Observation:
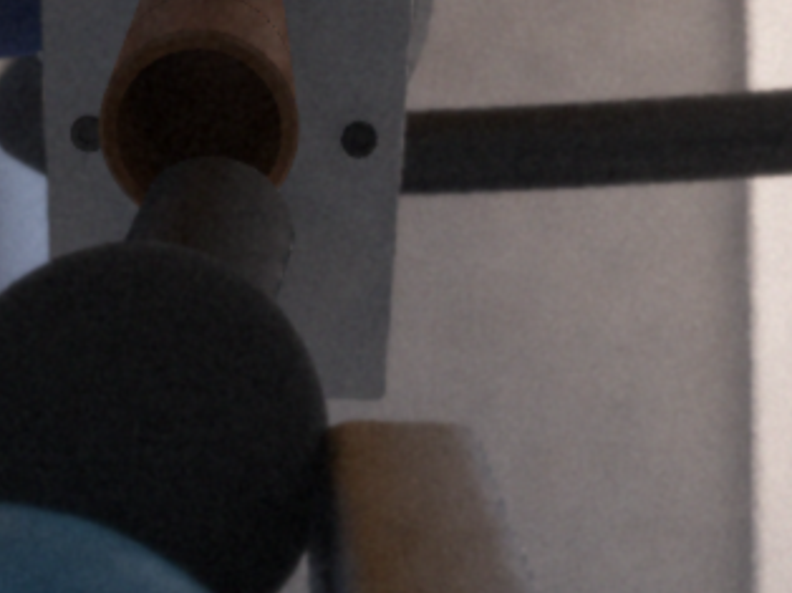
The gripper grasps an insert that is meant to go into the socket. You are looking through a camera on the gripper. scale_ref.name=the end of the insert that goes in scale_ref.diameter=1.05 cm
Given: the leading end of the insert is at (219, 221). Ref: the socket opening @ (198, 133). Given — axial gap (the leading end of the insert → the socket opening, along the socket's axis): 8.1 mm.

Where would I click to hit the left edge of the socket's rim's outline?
(115, 125)
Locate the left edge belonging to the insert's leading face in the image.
(148, 207)
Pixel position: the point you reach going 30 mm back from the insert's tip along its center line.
(89, 551)
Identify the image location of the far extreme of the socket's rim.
(192, 212)
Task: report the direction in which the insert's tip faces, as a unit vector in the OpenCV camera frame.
[0.22, -0.67, 0.70]
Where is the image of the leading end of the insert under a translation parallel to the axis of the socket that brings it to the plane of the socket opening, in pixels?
(221, 183)
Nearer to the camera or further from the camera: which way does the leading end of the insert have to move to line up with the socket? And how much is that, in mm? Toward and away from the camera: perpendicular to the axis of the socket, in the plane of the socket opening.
nearer, 3.5 mm
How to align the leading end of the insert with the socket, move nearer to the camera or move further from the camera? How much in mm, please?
nearer, 3.5 mm
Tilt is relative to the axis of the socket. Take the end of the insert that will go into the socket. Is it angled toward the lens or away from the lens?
Toward the lens
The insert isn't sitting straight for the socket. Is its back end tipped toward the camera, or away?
Away
